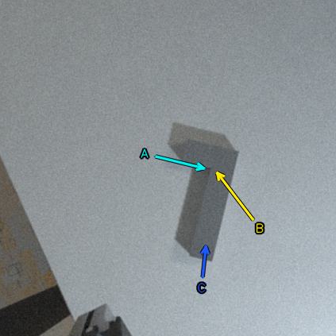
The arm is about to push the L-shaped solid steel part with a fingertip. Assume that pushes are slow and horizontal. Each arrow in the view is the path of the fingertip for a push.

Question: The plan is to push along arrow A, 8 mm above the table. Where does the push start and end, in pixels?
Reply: From (156, 156) to (203, 168)

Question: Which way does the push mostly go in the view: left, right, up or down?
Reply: right

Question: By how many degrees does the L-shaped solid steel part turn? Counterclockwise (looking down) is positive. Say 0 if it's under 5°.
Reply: -19
